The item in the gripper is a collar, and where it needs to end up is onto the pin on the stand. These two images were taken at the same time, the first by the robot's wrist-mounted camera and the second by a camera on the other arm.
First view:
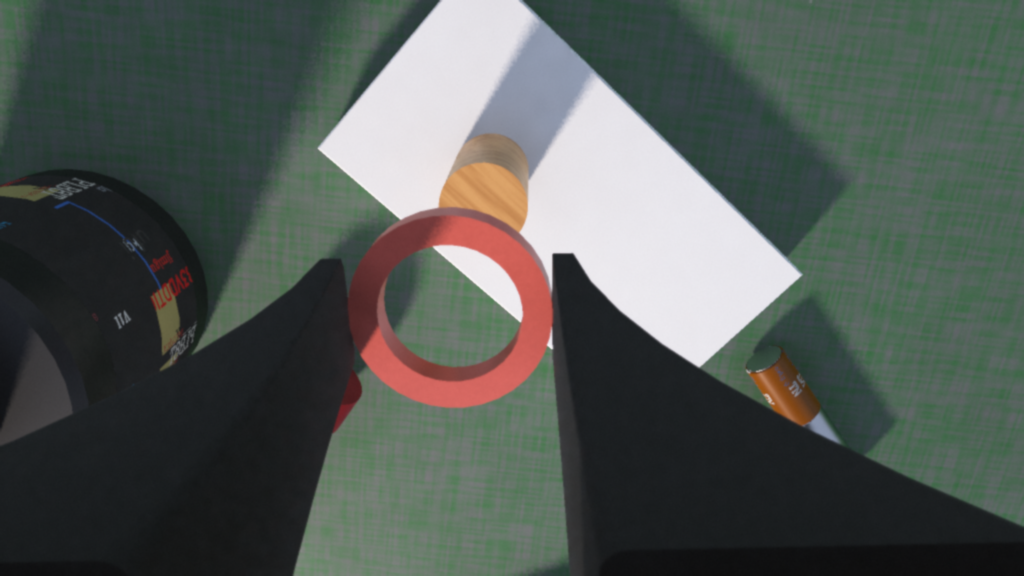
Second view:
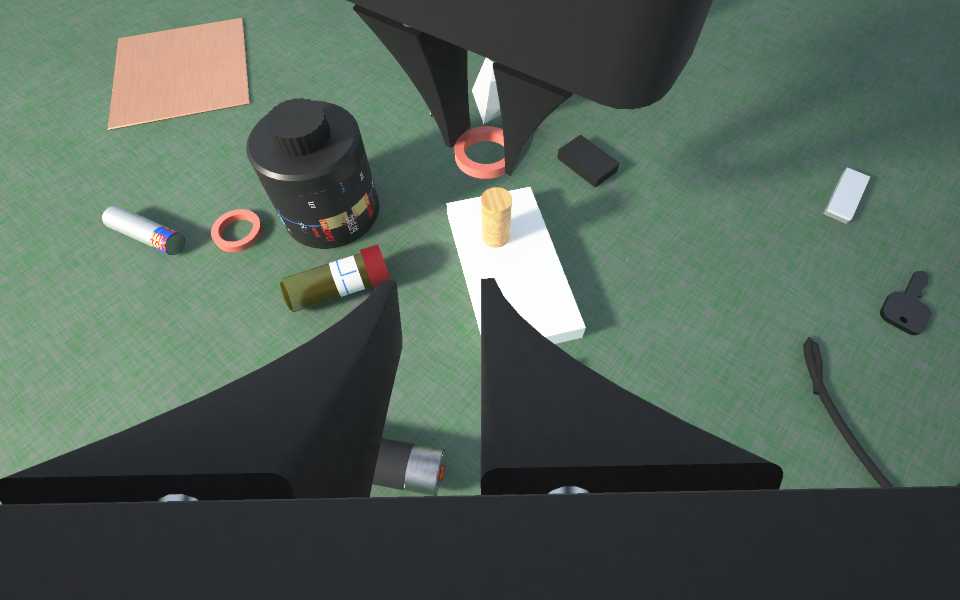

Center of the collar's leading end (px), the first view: (453, 302)
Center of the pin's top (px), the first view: (483, 207)
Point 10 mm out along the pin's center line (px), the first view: (480, 221)
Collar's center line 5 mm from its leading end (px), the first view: (449, 315)
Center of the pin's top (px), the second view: (496, 199)
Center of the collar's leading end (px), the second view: (486, 156)
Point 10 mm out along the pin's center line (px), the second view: (496, 186)
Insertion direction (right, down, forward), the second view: [0.01, 0.50, 0.87]
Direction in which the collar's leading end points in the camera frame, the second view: [0.02, 0.52, 0.85]
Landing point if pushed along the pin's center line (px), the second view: (486, 204)
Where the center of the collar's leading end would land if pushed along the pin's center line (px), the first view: (470, 237)
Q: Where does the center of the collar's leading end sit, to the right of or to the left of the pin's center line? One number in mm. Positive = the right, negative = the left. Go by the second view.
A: -5.3
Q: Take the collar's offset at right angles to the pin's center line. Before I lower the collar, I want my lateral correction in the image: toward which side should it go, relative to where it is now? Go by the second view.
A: The right.
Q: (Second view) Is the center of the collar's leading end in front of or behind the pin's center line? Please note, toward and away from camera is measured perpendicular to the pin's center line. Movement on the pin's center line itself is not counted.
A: In front
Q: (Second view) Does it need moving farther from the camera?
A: Yes.
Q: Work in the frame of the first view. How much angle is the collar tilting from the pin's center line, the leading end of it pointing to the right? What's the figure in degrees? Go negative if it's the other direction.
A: 1
